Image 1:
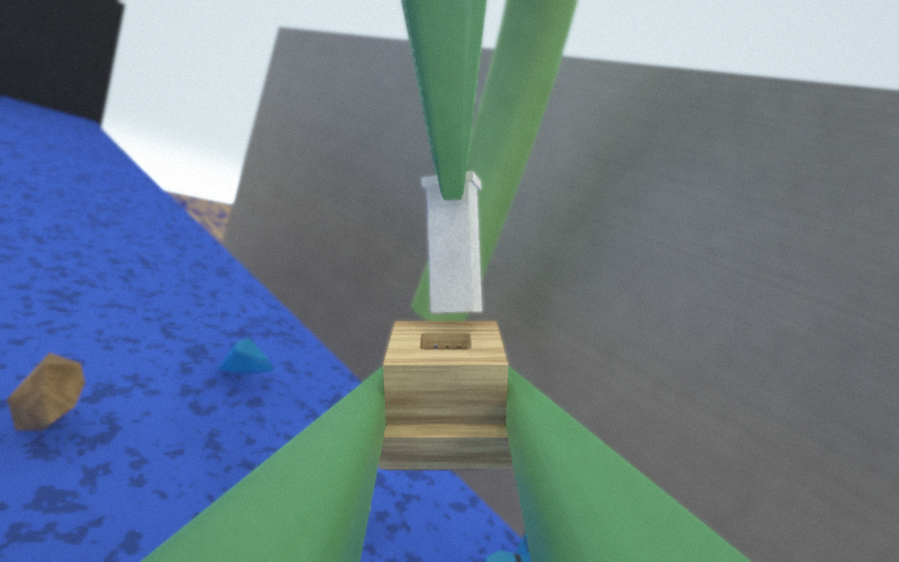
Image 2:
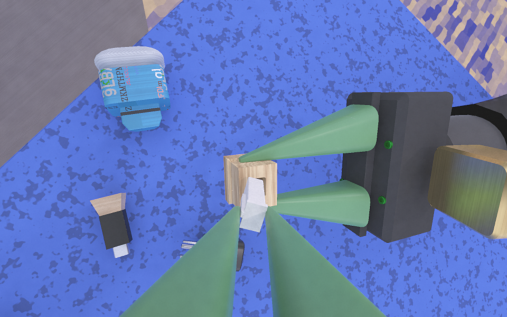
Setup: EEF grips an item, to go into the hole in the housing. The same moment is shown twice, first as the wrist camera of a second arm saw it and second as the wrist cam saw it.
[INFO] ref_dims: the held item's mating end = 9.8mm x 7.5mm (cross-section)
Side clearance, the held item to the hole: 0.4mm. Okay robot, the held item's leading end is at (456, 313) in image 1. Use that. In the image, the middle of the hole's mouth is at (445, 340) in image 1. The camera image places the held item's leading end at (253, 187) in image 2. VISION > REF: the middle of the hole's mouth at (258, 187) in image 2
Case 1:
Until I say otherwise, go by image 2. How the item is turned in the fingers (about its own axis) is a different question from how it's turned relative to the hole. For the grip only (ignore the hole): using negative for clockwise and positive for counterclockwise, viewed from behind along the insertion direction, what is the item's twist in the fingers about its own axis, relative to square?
-16°
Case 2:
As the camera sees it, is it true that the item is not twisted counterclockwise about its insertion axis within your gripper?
Yes
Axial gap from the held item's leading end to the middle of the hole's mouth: 4.3 mm
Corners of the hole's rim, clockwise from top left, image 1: (421, 332), (470, 332), (472, 349), (419, 349)
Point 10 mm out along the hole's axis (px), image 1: (445, 295)
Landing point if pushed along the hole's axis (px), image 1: (456, 331)
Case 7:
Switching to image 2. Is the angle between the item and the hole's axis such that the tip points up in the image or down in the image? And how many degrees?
3° up
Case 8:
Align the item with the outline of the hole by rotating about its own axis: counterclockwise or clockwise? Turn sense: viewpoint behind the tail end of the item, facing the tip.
Counterclockwise
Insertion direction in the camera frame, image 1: [0.00, 0.95, 0.30]
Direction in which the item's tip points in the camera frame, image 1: [0.04, 1.00, -0.08]
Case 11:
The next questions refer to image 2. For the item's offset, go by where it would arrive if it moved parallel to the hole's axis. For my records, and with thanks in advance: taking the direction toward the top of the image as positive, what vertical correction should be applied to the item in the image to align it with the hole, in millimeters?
-2.3 mm
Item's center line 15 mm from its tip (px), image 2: (253, 200)
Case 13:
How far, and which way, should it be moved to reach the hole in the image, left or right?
4.7 mm right
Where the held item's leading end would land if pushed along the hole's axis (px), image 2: (250, 184)
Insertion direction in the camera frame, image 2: [-0.37, -0.22, 0.90]
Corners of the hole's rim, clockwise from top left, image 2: (250, 179), (265, 176), (266, 195), (251, 198)
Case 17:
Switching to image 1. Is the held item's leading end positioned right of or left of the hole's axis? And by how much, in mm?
2.3 mm right
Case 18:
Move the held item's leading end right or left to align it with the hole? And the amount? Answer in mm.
2.3 mm left
